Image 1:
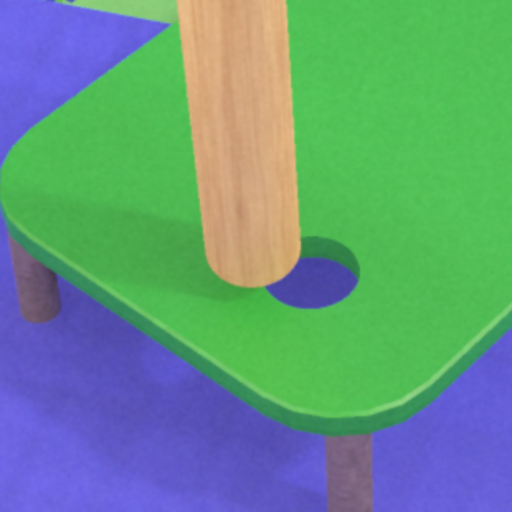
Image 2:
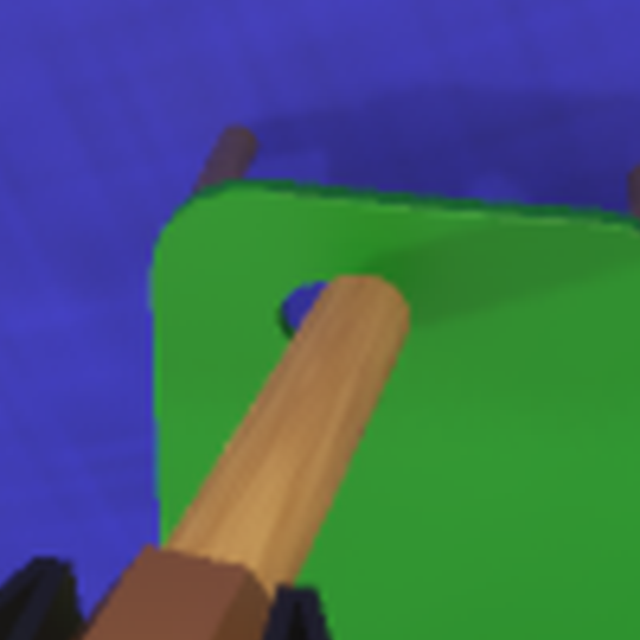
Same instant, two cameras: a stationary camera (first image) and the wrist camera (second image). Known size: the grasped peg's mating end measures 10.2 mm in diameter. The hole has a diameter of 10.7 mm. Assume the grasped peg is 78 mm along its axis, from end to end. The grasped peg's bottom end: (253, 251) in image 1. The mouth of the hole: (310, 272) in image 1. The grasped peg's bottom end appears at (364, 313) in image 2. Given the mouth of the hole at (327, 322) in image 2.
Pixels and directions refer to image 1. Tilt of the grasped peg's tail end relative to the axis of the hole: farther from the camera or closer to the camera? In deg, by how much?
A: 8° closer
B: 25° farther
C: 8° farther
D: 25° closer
A
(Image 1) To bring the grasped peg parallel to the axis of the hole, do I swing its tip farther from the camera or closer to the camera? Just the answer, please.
closer
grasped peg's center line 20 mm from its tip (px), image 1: (243, 138)
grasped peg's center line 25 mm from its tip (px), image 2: (308, 419)
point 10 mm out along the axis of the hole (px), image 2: (313, 371)
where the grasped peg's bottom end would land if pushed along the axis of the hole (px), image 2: (368, 296)
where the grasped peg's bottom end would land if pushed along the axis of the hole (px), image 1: (254, 274)
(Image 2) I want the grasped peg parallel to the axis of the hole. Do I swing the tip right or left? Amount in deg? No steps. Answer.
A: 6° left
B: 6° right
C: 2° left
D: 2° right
A
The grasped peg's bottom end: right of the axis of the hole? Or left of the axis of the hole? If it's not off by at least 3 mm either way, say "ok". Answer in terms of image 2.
right
